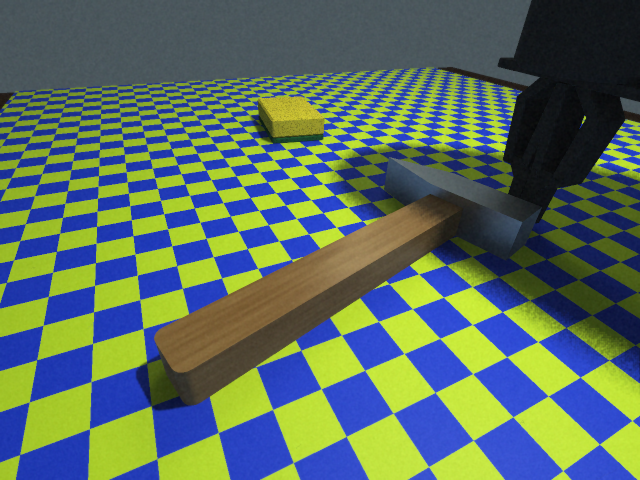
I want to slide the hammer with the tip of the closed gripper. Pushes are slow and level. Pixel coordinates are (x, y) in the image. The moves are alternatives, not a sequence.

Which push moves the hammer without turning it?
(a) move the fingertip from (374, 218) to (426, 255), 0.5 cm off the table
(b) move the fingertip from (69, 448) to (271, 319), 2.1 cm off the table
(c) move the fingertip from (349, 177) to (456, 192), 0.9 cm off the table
(b)

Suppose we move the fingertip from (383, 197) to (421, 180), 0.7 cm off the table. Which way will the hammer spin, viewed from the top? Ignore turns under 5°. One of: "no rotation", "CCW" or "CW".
CW

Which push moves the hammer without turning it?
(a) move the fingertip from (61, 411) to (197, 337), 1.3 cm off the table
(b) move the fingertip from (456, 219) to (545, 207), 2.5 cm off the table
(a)
